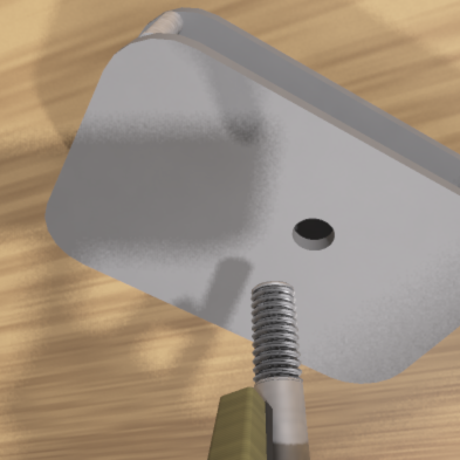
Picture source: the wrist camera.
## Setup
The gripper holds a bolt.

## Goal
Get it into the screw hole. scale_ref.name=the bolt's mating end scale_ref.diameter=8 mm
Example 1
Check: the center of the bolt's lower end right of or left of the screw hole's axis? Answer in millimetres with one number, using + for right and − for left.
-7
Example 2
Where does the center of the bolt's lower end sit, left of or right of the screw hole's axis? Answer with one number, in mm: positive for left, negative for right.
+7
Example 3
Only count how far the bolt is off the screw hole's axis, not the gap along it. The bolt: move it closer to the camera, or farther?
Farther
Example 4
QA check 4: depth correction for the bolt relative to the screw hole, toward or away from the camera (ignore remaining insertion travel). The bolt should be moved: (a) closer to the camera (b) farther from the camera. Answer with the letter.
b
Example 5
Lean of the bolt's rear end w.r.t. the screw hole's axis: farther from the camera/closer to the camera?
Farther
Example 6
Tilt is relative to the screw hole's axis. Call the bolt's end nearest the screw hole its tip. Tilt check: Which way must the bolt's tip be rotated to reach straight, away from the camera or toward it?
The tip must be rotated 17° away from the camera.
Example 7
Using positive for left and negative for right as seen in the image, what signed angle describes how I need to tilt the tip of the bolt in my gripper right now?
-8°
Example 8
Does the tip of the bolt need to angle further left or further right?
Further right
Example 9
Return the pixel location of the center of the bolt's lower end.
[272, 290]
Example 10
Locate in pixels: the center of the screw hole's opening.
[313, 234]
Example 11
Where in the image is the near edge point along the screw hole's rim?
[314, 218]
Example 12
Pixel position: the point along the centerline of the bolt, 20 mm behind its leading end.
[280, 421]
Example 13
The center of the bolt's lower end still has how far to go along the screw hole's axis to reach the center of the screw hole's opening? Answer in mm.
20 mm
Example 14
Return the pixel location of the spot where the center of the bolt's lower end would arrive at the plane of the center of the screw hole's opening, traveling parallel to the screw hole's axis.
[280, 216]
